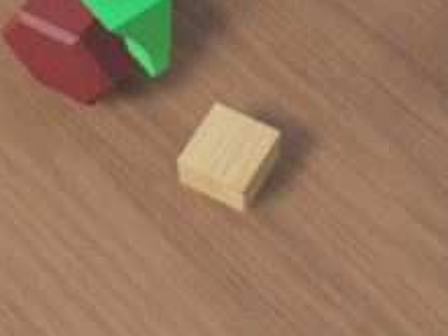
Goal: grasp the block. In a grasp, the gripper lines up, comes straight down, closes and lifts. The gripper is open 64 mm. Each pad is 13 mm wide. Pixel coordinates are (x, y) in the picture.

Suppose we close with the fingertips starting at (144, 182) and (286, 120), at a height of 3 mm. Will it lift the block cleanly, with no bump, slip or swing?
Yes.
